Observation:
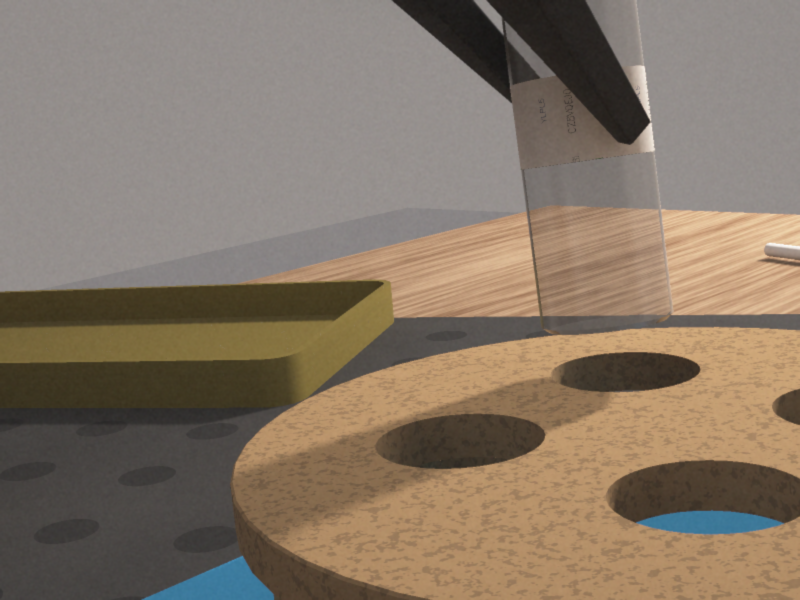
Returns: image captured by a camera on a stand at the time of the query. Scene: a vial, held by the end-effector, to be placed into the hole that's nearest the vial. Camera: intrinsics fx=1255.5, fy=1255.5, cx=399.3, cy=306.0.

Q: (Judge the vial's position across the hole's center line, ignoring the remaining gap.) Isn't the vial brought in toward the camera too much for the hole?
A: Yes
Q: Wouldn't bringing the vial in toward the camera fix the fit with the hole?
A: No
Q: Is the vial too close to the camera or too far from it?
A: Too close
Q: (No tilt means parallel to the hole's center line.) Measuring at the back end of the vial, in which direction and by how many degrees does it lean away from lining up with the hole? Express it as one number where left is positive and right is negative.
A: +4°
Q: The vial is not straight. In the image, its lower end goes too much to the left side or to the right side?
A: right
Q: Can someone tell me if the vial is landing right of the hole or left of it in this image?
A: It's landing left of it.
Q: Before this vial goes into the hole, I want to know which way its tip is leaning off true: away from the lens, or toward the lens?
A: Toward the lens
